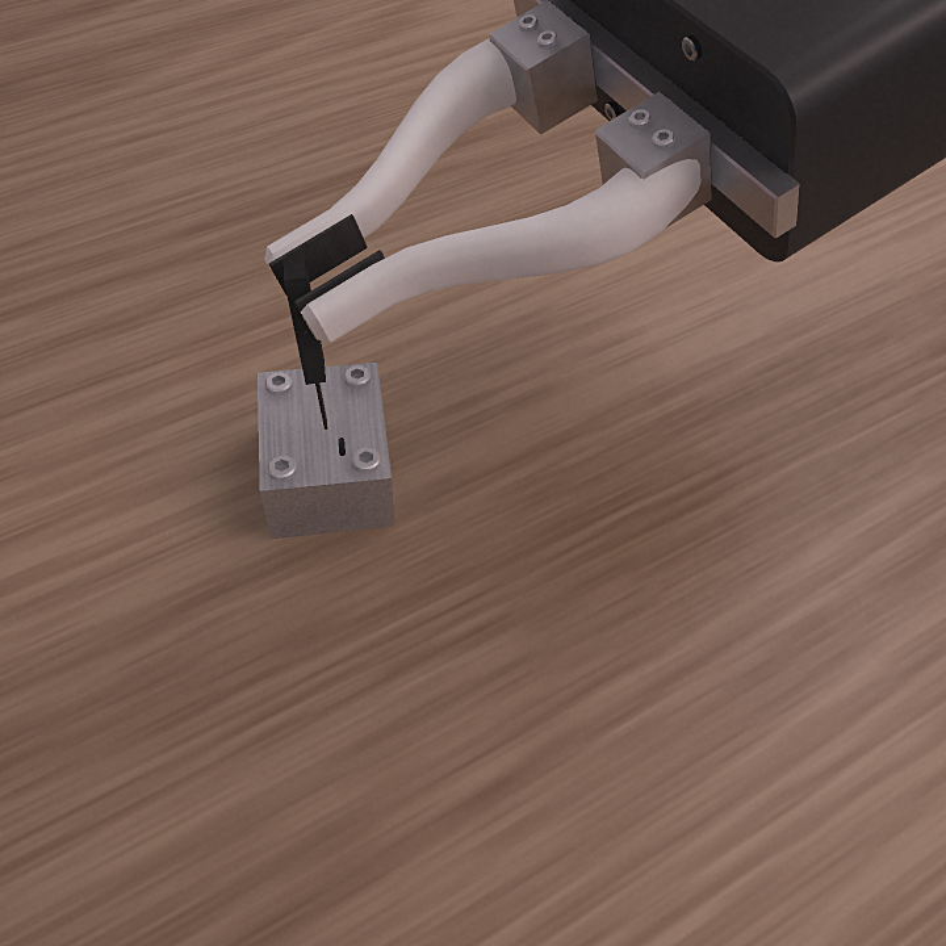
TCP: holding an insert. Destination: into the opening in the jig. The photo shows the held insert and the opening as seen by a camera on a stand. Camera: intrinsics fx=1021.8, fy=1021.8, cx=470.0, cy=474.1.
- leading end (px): [325, 423]
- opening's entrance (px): [341, 446]
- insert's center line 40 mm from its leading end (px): [294, 270]
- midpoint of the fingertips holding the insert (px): [290, 298]
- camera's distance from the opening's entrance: 25.1 cm
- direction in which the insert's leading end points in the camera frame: [0.08, 0.78, 0.62]

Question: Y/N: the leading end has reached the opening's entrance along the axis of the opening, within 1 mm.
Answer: no
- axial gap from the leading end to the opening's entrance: 9 mm
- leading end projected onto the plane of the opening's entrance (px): [328, 448]

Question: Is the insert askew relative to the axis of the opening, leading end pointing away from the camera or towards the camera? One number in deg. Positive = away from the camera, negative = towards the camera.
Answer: -14

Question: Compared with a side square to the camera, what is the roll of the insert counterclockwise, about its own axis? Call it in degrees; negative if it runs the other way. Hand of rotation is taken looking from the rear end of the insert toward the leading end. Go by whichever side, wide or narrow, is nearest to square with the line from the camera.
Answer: -4

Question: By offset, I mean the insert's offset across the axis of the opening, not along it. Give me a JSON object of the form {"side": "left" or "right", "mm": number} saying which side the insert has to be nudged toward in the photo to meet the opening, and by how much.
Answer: {"side": "right", "mm": 3}

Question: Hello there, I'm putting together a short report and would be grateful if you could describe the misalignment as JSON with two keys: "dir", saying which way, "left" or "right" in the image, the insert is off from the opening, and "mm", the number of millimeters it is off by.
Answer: {"dir": "left", "mm": 3}

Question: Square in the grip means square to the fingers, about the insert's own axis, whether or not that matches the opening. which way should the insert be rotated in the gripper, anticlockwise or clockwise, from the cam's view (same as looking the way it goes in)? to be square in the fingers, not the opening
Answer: anticlockwise

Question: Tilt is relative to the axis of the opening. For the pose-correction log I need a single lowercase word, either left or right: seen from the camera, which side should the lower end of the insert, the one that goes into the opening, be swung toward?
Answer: left
